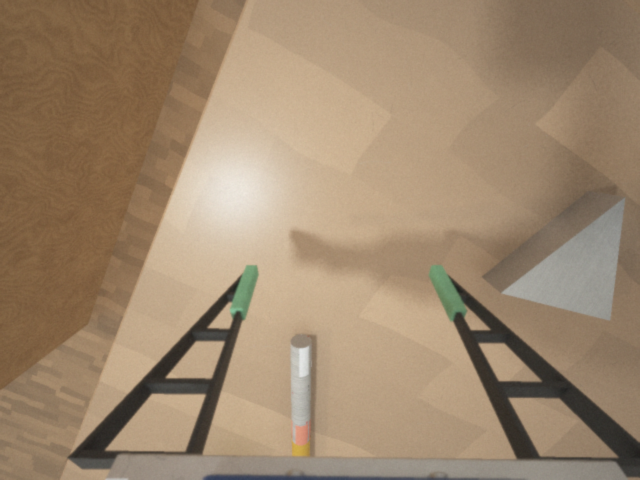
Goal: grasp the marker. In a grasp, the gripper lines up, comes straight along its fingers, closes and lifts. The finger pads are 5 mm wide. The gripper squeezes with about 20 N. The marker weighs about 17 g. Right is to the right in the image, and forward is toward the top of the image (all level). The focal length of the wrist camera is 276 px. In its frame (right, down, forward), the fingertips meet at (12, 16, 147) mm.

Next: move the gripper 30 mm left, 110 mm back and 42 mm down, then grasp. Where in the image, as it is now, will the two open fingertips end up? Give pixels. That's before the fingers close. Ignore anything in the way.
(242, 371) and (355, 372)

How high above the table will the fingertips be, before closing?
4 mm

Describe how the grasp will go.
It's held firmly, and lifts cleanly.
